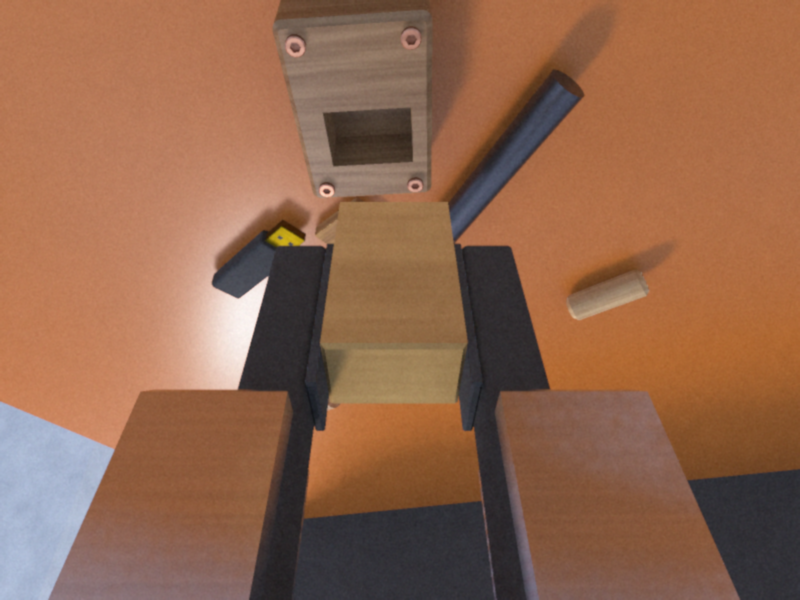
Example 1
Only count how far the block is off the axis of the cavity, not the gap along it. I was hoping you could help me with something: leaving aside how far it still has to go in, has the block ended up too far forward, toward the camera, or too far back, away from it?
forward
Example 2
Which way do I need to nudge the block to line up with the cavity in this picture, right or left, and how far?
Left, 6 mm
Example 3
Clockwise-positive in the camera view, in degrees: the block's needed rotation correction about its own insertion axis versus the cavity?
-3°
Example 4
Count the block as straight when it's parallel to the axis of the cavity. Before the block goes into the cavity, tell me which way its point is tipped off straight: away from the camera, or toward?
Away
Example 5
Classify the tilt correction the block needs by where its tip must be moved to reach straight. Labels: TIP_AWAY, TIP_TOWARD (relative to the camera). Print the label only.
TIP_TOWARD
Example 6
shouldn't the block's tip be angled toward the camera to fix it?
yes
